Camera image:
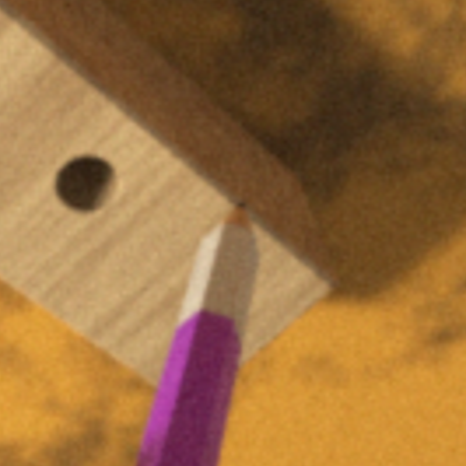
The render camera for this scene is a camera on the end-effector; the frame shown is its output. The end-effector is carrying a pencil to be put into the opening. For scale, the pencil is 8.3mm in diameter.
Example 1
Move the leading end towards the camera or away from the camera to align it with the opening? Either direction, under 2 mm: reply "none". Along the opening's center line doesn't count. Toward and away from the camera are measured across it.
towards
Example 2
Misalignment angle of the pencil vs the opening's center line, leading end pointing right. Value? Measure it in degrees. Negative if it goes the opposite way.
14
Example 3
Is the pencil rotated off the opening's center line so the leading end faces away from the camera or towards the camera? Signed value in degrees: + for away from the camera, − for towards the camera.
9
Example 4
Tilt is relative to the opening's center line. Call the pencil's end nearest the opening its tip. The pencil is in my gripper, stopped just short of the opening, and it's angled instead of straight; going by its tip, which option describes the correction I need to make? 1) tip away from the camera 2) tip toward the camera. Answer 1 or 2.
2
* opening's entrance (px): (88,185)
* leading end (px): (242,204)
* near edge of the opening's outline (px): (81,157)
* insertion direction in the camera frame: [-0.11, -0.64, 0.76]
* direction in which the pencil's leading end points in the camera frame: [0.15, -0.56, 0.82]
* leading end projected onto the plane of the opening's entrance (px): (242,203)
